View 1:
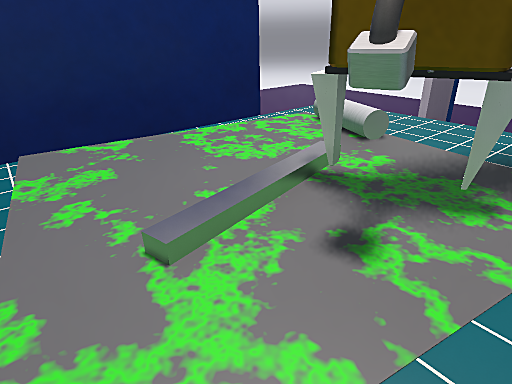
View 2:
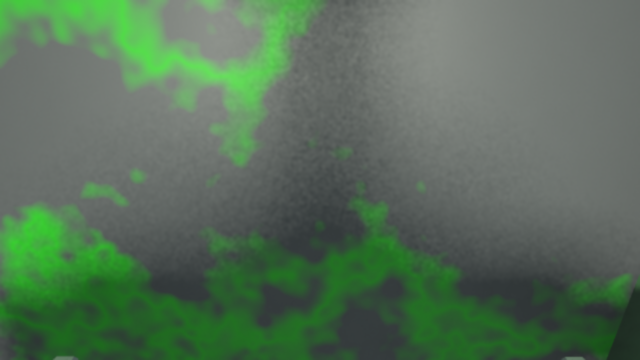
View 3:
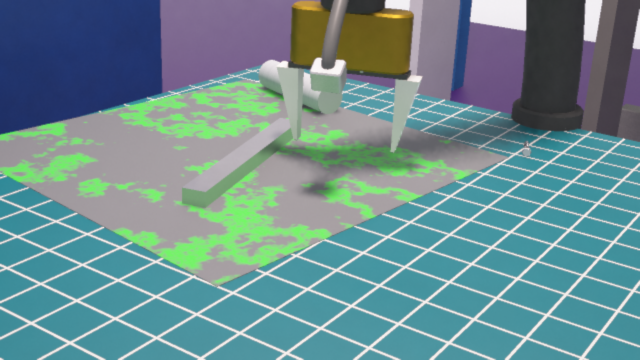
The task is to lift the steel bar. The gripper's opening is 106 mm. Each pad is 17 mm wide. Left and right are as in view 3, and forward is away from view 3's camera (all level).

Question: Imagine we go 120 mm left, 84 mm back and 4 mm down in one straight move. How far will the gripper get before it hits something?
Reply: About 30 mm
